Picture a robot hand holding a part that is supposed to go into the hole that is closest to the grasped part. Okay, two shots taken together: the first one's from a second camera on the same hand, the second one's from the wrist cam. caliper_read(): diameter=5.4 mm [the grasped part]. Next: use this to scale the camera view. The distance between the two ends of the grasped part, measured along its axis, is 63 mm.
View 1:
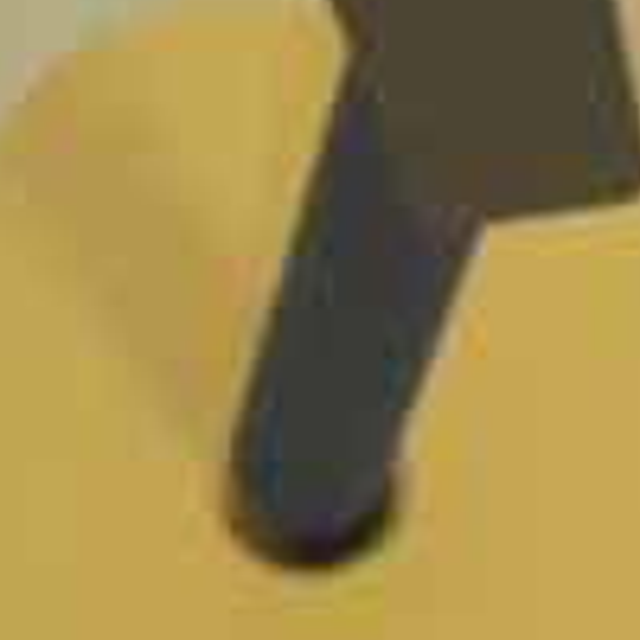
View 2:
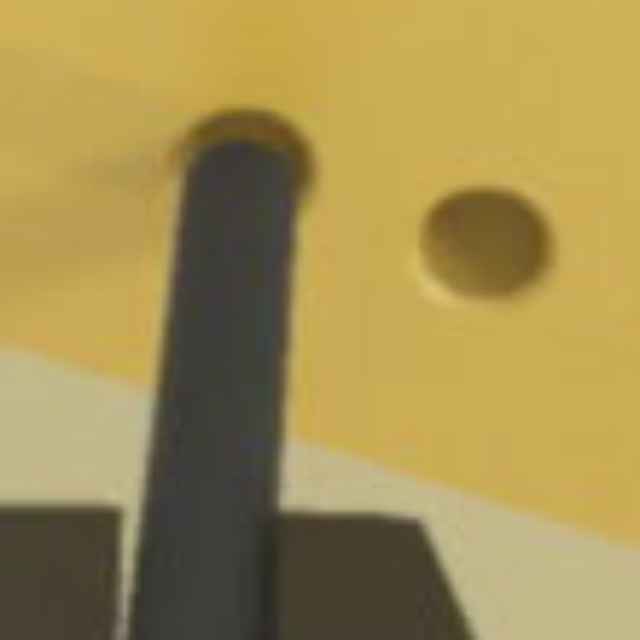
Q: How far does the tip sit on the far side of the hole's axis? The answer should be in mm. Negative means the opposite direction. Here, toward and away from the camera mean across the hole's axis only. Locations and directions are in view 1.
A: 0.0
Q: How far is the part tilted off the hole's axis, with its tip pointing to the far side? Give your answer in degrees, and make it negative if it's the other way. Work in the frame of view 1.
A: 1
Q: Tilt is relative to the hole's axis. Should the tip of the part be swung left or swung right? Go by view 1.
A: It should be swung right.
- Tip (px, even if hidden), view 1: (307, 462)
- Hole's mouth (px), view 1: (306, 482)
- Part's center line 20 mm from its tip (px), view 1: (394, 207)
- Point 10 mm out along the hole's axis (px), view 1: (302, 360)
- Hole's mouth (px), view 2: (243, 172)
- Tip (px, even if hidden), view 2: (240, 190)
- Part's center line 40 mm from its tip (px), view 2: (201, 606)
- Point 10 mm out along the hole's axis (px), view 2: (225, 287)
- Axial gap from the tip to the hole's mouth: 1.7 mm
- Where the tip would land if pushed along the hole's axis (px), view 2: (243, 171)
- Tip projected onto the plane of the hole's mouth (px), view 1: (308, 482)
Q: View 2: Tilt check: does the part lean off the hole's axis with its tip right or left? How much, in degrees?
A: Left, 1°
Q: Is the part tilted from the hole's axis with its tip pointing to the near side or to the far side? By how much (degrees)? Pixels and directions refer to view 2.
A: Far side, 8°
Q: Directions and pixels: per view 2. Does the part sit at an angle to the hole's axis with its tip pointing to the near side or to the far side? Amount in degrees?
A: Far side, 8°
